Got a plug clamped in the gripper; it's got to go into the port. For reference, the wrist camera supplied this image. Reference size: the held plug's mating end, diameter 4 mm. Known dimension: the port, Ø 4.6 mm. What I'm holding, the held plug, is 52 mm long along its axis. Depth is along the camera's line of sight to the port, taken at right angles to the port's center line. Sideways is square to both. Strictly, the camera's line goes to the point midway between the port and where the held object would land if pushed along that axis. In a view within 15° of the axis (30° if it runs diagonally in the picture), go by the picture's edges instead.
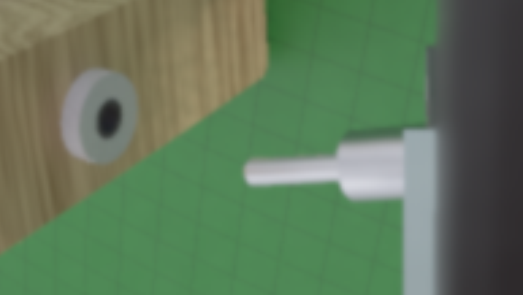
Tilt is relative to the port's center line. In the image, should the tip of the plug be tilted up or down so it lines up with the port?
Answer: up
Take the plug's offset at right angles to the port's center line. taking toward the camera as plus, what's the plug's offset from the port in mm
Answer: -3.1 mm
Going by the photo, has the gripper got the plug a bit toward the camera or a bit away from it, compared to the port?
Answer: A bit away from the camera, 3.1 mm.
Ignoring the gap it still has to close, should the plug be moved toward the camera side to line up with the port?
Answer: Yes
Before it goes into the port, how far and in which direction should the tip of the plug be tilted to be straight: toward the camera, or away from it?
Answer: 8° toward the camera
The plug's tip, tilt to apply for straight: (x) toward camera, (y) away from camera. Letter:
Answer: x
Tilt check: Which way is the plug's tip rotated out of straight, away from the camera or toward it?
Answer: The tip is rotated 8° away from the camera.
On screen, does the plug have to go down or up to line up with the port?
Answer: Up
